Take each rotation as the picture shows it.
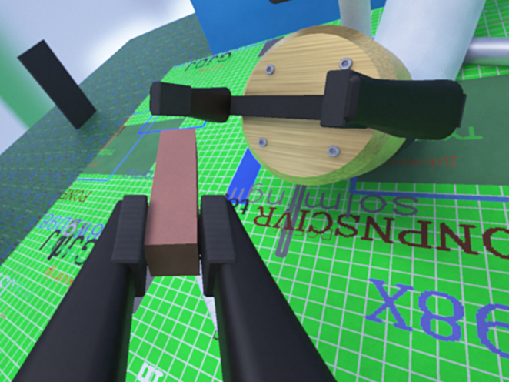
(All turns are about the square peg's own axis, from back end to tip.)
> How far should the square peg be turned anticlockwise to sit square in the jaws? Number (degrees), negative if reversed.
-7
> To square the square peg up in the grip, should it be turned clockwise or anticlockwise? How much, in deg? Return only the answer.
Clockwise, 7°
